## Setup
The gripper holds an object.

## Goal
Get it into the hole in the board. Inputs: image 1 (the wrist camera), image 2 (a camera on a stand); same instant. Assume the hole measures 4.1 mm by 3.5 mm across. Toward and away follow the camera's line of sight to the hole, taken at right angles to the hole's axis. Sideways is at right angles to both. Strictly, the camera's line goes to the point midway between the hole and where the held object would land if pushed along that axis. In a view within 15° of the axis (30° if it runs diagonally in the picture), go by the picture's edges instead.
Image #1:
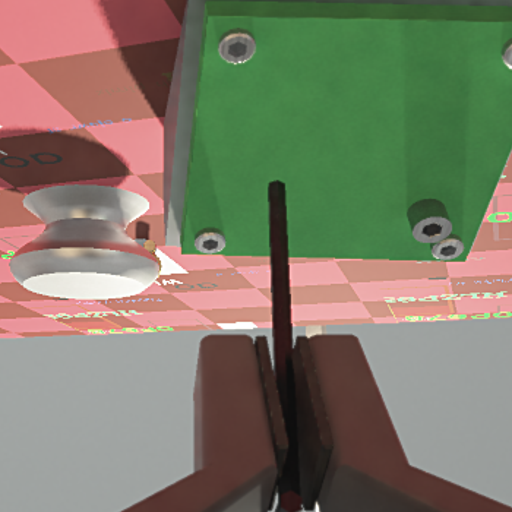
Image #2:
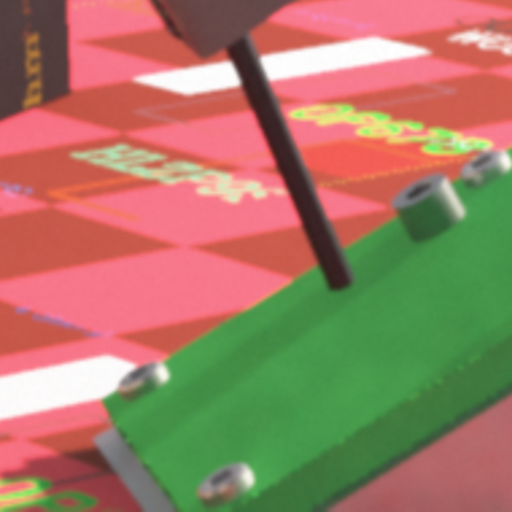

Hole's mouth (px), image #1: (432,230)
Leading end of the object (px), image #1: (276,185)
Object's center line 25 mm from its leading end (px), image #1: (281,302)
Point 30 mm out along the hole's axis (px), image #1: (476,358)
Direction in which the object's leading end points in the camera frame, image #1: [0.12, -0.72, 0.68]
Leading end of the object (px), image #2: (342,285)
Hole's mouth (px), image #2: (418,190)
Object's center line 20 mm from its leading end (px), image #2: (277,133)
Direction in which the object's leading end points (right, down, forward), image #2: [0.36, 0.88, 0.31]
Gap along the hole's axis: 5.7 mm
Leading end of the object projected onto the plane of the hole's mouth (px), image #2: (366,326)
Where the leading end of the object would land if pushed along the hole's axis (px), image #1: (272,163)
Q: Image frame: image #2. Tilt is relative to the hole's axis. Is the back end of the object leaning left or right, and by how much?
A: Right, 6°
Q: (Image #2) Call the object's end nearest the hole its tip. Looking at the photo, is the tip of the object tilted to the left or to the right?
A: To the left.
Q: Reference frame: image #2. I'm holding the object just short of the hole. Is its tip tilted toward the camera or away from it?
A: Away from the camera.
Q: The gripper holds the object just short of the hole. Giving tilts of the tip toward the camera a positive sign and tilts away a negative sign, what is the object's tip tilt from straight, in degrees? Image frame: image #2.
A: -4°
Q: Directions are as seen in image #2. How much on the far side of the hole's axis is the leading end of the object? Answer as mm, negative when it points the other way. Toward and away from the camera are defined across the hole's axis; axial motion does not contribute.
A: -34.8
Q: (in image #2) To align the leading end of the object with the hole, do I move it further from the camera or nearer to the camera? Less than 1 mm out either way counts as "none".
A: Further
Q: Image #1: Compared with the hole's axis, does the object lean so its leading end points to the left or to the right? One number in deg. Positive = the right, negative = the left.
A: +6
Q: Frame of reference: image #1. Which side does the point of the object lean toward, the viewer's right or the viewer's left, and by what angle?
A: The viewer's right, 6°
